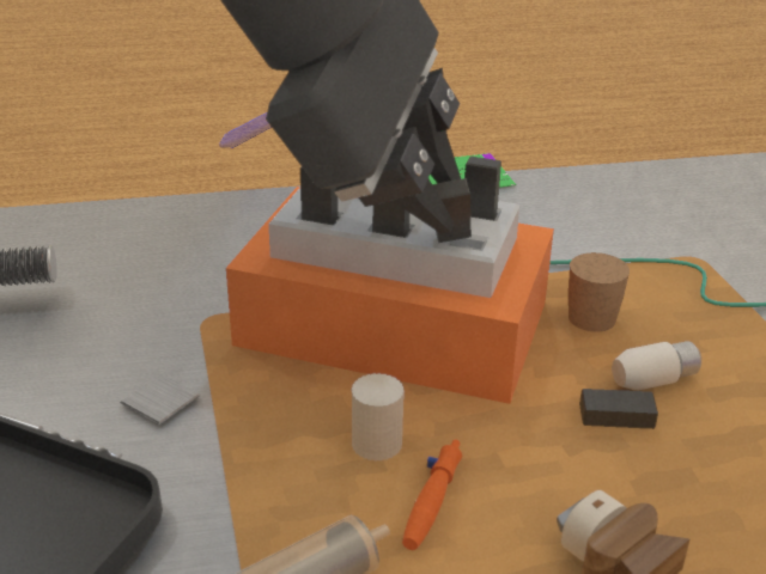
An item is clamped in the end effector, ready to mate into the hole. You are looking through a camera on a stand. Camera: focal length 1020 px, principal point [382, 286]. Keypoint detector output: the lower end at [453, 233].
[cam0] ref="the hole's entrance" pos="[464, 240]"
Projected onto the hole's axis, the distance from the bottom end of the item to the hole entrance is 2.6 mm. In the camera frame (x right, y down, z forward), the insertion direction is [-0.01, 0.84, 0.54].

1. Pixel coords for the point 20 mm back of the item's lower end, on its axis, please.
[451, 205]

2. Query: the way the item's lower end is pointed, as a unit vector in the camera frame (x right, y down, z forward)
[0.09, 0.55, 0.83]

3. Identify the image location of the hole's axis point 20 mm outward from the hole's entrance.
[467, 200]

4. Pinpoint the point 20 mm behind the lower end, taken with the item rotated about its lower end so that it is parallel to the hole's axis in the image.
[455, 193]

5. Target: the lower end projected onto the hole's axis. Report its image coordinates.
[465, 235]

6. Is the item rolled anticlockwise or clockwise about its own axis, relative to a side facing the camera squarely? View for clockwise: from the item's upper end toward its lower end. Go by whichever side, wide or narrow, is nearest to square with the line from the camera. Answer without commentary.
Anticlockwise

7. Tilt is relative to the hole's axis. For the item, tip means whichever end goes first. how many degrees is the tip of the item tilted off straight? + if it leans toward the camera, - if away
-24.1°

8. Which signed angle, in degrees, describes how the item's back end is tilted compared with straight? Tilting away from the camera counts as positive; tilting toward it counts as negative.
-24.1°

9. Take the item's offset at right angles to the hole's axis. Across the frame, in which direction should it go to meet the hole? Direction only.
right

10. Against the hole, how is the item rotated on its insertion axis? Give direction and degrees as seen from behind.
Anticlockwise 26.1°

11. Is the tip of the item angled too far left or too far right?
Too far right

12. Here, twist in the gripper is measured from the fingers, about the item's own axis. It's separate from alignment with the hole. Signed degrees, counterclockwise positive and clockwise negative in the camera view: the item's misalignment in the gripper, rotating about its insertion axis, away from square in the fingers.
26.4°
